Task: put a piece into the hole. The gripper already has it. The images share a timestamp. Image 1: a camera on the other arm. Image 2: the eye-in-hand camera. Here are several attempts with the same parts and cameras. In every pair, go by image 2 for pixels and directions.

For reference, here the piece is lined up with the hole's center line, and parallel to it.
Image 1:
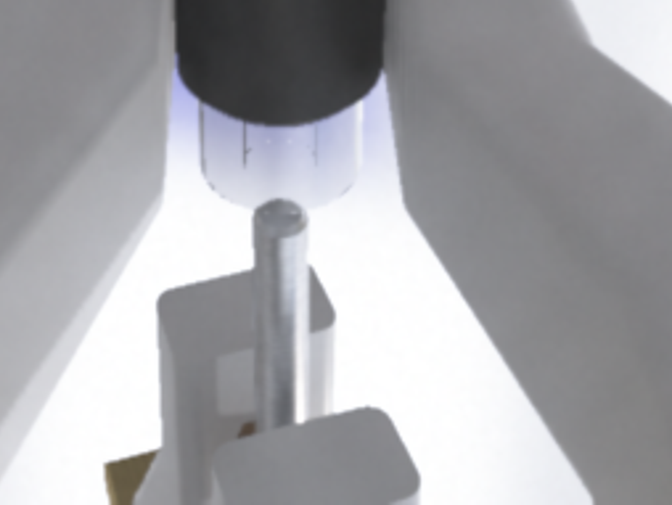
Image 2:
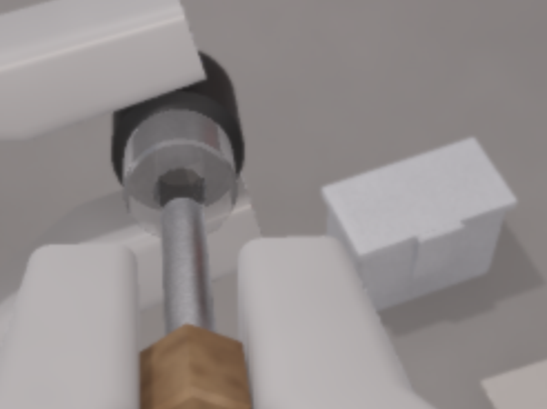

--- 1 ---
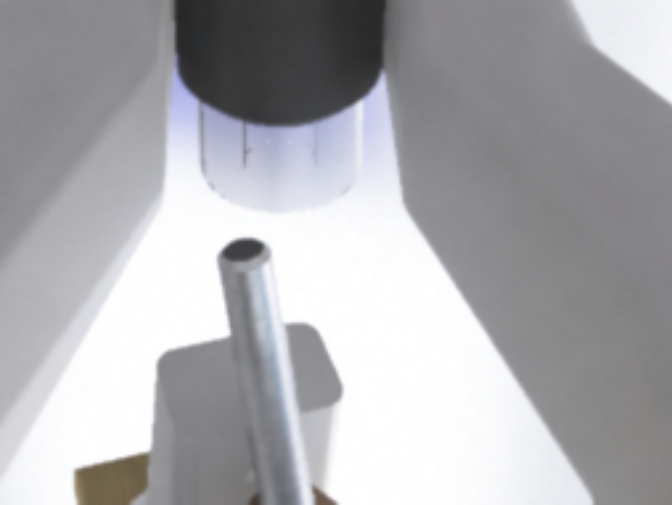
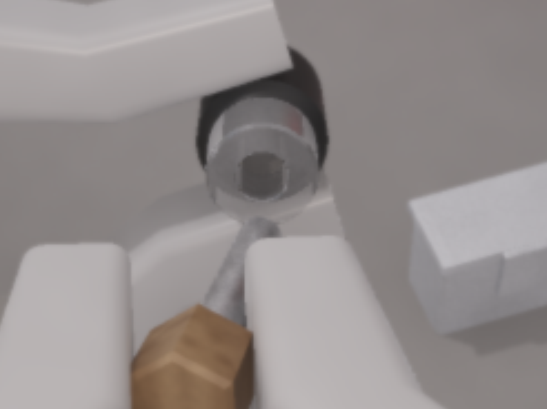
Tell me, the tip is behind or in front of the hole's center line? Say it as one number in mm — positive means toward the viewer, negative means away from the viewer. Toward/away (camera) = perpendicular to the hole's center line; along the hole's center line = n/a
-3.2

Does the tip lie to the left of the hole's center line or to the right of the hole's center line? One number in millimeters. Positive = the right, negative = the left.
-0.1

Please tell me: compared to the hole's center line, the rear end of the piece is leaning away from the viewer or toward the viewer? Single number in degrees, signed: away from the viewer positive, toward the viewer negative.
-5
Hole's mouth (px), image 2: (262, 177)

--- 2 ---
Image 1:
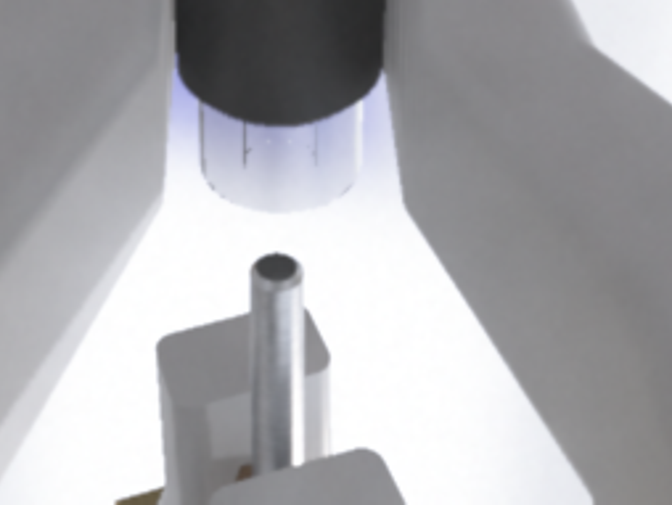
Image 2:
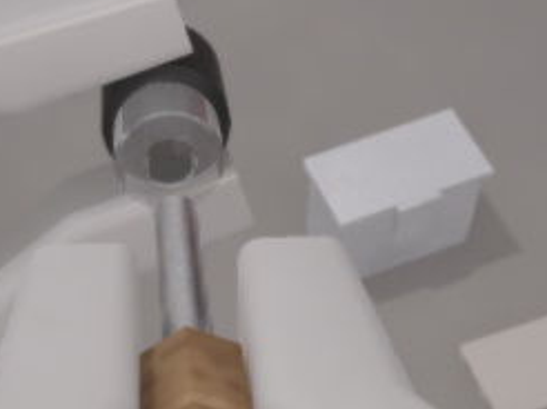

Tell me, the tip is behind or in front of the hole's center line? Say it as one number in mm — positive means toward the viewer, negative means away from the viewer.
-0.3

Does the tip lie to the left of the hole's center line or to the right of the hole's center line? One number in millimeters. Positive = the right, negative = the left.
0.1

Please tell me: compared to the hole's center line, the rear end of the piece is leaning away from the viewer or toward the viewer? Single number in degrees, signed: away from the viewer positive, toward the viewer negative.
0
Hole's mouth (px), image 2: (169, 163)

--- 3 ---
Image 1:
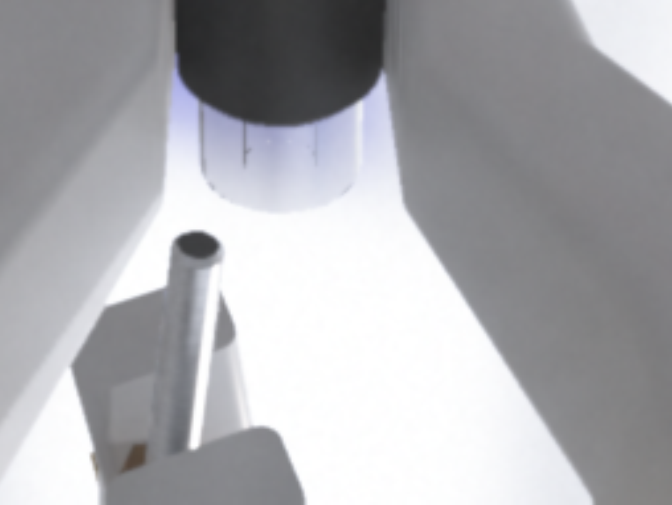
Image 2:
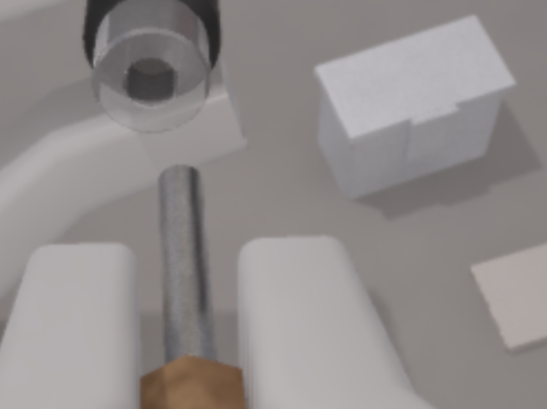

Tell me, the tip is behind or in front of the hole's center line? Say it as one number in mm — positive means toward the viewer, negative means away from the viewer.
-6.0

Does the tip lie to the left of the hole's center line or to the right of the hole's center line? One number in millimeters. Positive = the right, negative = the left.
2.9

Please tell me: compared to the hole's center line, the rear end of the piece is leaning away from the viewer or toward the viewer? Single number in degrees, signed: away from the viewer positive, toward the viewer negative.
7
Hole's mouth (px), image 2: (151, 83)
